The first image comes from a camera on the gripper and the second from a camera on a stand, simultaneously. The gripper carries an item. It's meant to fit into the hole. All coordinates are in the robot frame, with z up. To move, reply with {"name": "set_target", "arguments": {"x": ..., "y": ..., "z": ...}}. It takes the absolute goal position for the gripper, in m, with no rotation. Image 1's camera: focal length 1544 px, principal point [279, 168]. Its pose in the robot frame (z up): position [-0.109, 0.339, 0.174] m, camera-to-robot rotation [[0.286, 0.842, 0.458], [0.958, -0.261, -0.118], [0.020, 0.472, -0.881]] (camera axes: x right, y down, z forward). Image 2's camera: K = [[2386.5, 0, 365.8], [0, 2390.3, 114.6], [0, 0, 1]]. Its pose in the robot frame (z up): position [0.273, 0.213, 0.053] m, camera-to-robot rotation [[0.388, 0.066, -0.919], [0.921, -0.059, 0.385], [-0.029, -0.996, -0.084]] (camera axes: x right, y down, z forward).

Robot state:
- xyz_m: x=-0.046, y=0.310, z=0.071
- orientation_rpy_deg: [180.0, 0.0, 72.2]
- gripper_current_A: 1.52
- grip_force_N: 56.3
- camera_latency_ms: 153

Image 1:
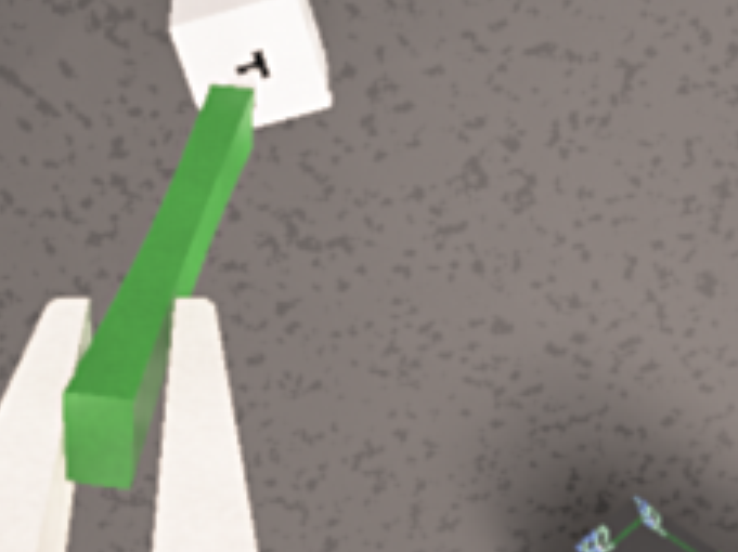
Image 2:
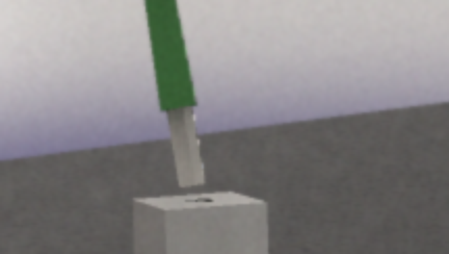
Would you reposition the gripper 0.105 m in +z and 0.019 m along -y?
{"name": "set_target", "arguments": {"x": -0.046, "y": 0.291, "z": 0.176}}
